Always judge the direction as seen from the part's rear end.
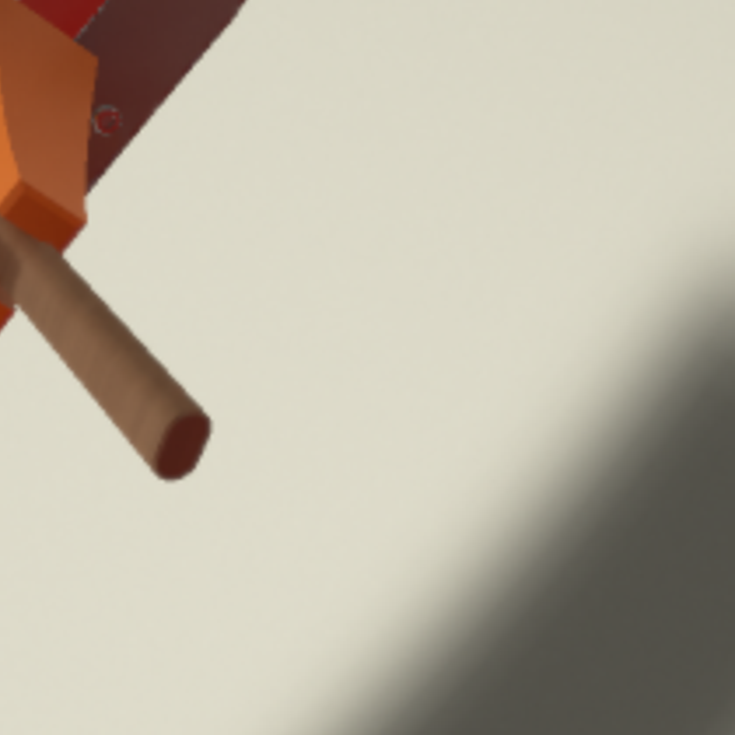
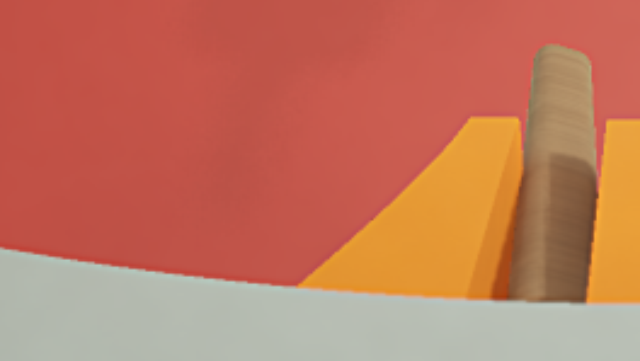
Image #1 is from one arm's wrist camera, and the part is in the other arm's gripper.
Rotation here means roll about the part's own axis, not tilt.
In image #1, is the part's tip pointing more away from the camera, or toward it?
toward

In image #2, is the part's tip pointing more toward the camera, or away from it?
away

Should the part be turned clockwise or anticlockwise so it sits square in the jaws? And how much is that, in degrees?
18 degrees anticlockwise

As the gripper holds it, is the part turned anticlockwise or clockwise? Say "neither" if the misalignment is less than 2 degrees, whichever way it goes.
clockwise
